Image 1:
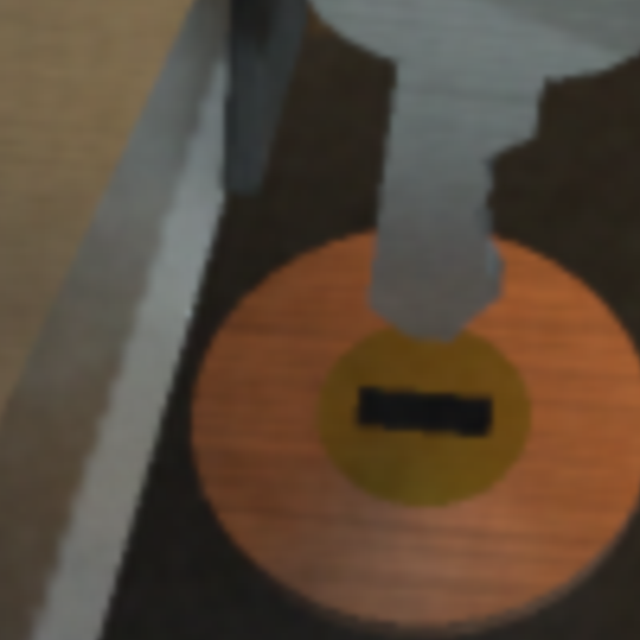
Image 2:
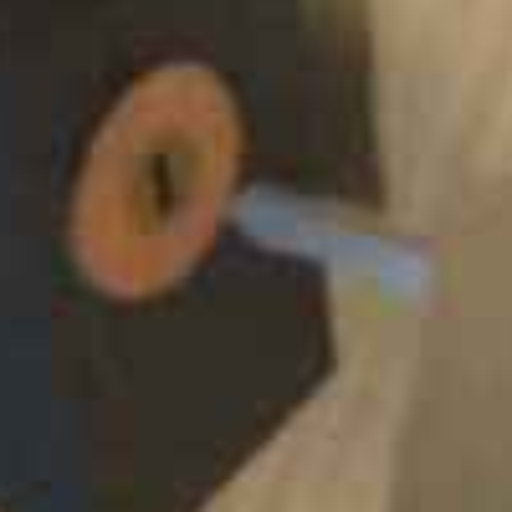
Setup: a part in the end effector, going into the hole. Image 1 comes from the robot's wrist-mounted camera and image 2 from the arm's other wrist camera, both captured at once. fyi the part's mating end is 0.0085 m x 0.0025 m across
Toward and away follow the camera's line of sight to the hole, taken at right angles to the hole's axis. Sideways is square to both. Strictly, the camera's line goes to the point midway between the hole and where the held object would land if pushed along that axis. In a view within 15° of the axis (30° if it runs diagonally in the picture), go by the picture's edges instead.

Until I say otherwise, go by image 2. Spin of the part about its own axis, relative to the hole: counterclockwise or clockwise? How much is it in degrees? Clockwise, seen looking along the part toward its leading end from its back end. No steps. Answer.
Counterclockwise, 1°

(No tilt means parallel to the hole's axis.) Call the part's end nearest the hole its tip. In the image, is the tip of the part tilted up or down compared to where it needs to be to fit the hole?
up
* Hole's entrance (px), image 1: [424, 412]
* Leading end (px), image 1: [430, 322]
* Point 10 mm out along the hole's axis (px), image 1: [430, 329]
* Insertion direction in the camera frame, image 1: [-0.09, 0.70, 0.71]
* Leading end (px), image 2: [233, 204]
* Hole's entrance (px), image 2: [163, 182]
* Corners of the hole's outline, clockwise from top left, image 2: [149, 159], [166, 147], [175, 205], [159, 218]
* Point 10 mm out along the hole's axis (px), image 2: [231, 207]
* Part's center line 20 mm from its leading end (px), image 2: [384, 260]
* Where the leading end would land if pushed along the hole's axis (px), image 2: [166, 180]
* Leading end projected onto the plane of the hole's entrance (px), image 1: [425, 404]
